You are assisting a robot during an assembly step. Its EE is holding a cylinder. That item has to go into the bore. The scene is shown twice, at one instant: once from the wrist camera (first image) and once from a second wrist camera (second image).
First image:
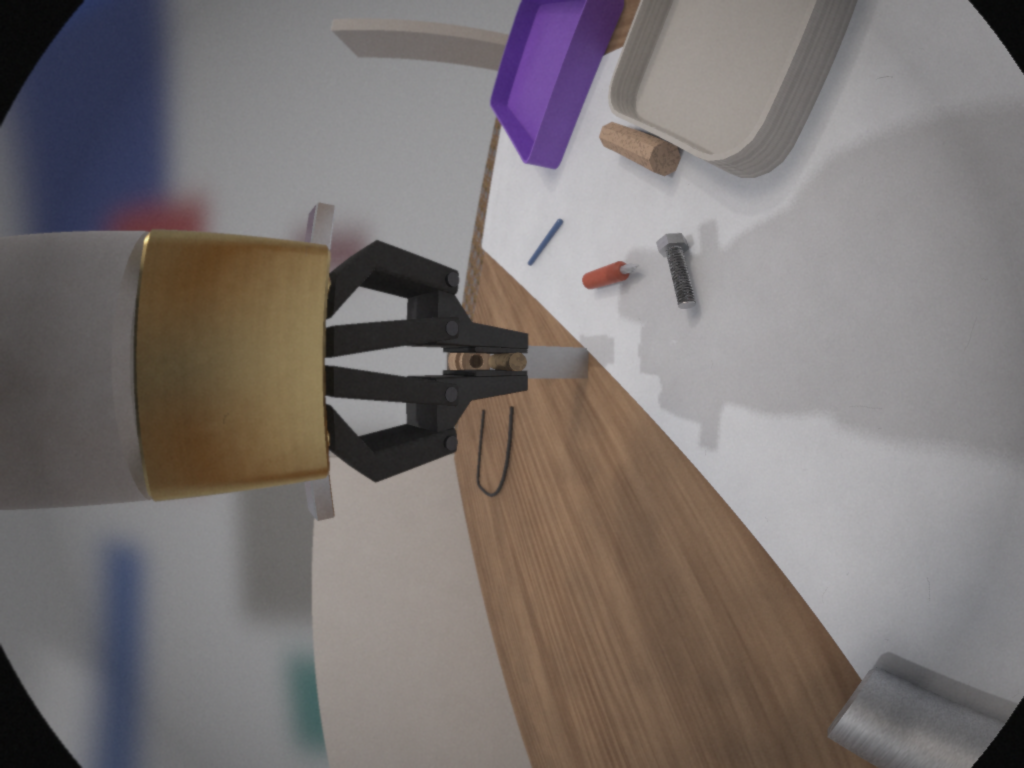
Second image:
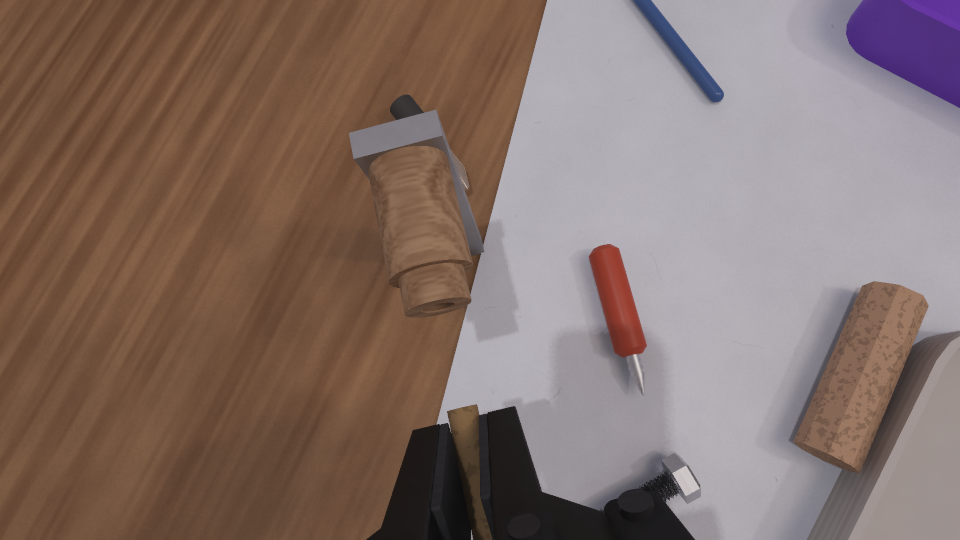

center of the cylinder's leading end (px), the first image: x=495, y=361
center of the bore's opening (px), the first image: x=476, y=361
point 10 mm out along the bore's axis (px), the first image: x=481, y=361
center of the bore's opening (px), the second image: x=438, y=307
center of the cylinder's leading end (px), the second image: x=462, y=407
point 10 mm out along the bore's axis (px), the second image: x=448, y=353
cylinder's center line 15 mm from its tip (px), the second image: x=478, y=482
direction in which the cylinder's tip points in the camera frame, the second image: [-0.22, -0.94, 0.26]
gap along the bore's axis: 21 mm
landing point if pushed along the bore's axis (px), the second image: x=441, y=310
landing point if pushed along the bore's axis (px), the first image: x=484, y=361

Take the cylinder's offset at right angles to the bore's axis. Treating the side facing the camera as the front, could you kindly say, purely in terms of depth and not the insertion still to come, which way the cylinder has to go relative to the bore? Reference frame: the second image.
Toward the front

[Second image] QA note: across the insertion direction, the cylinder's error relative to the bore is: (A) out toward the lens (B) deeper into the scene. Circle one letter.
B

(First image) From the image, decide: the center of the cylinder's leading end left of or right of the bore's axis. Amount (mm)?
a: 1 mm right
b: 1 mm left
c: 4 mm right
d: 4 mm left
c

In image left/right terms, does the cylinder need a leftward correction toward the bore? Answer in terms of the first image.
Yes
